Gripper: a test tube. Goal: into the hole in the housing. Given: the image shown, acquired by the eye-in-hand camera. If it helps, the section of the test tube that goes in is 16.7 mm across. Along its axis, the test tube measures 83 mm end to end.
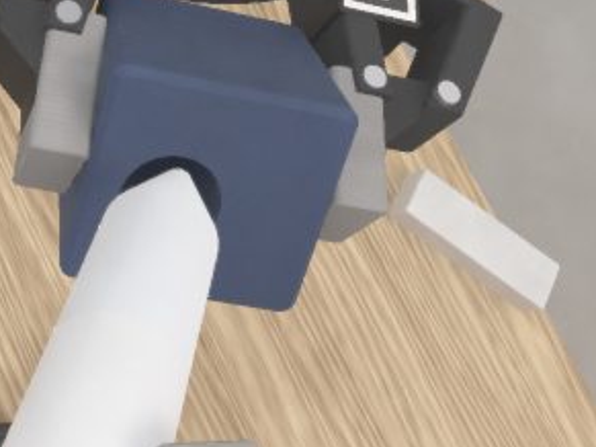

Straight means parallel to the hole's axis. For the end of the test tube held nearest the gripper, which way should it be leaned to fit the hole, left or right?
right

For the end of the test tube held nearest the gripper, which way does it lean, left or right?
left

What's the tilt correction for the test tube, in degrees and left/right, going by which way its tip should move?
17° left

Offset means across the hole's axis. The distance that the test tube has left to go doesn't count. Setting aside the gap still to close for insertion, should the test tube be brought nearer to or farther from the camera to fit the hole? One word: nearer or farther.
farther

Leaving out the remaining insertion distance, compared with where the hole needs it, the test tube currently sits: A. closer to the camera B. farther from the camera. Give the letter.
A

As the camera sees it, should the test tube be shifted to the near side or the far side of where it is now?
the far side

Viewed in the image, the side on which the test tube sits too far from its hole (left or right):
Right

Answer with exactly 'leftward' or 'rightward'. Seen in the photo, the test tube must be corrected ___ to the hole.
leftward

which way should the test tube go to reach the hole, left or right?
left
